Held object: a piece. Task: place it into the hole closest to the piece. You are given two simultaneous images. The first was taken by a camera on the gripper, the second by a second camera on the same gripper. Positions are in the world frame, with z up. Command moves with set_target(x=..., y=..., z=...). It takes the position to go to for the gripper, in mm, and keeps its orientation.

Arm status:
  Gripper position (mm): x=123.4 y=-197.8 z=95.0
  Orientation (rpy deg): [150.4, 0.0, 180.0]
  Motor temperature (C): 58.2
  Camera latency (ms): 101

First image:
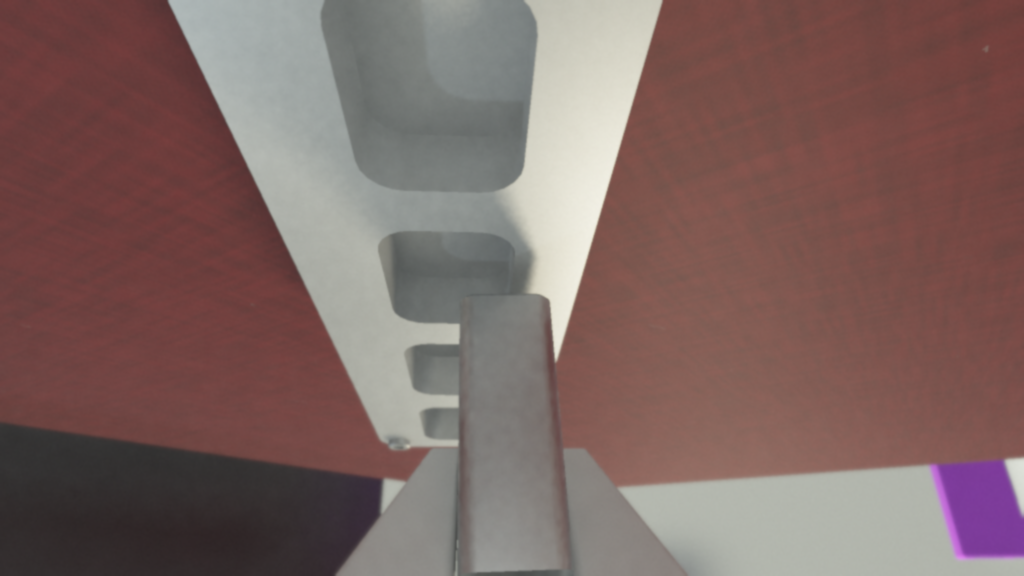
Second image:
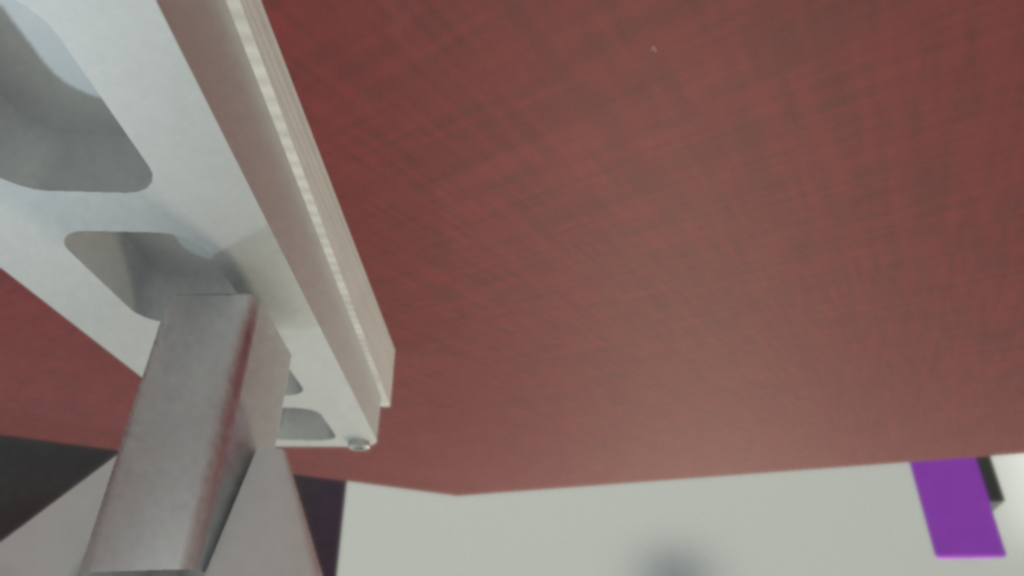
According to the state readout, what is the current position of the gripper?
x=123.4 y=-197.8 z=95.0
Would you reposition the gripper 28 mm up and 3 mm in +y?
set_target(x=123.4, y=-194.8, z=123.0)
